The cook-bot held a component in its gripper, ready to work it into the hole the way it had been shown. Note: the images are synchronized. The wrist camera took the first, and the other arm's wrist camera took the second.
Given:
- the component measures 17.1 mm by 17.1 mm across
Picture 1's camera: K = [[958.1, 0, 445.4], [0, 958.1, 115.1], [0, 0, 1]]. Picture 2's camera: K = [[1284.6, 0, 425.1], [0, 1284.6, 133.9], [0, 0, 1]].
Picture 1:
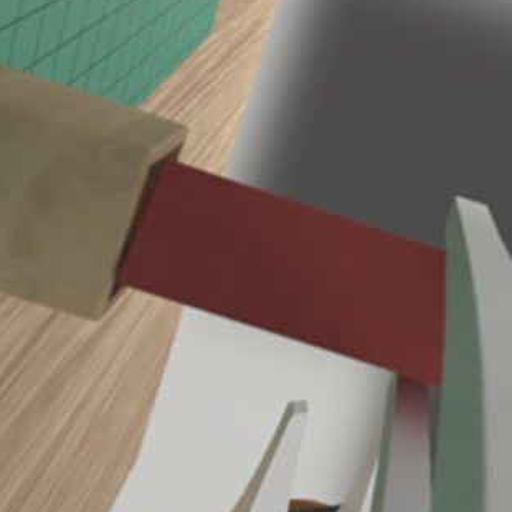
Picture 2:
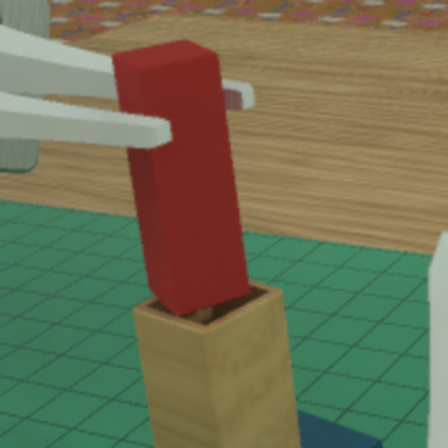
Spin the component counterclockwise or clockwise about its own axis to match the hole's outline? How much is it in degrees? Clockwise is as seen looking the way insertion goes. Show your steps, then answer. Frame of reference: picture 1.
Across its leading end, its midline runs from (125, 281) to (169, 169)
Matched to the hole, that would run from (130, 278) to (165, 170)
So it's rolled about 21° clockwise
So: 21° counterclockwise

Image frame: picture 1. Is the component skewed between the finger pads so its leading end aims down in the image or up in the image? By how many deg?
1° up

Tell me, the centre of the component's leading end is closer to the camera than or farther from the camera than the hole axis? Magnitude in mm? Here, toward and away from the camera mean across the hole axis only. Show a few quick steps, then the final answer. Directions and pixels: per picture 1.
Picture 1: leading end at (147, 224), hole at (147, 217)
Picture 2: leading end at (199, 293), hole at (208, 298)
Let g be the gap along the axis, d the offset away from picture 1's camera, and s the offset downward in picture 1
s ≈ 0.9 mm
In picture 1 it looks 0.4 mm out along the axis: 0.99 g + 0.16 d = 0.4
In picture 2 it looks 1.4 mm out along the axis: 0.91 g - 0.38 d - 0.15 s = 1.4
Solving: g = 0.8 mm, d = -2.2 mm
So: 2.2 mm closer

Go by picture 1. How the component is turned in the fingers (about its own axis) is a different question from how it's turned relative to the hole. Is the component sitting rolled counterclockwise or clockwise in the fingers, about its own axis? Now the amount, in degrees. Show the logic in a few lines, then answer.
Across its leading end, its midline runs from (125, 281) to (169, 169)
Square in the fingers, that would run from (132, 276) to (164, 171)
So it's rolled about 27° clockwise
So: 27° clockwise
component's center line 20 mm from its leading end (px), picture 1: (286, 270)
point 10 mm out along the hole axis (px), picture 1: (216, 239)
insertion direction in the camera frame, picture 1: [-0.94, -0.32, -0.09]
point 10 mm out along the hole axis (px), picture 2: (202, 256)
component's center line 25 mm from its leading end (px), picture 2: (183, 187)
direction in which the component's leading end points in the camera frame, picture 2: [0.08, 0.95, 0.31]
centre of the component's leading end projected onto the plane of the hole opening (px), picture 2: (199, 296)
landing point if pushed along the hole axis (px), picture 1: (142, 223)

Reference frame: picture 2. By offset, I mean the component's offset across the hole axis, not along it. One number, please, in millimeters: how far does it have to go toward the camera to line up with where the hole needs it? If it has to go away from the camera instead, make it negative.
+1.8 mm
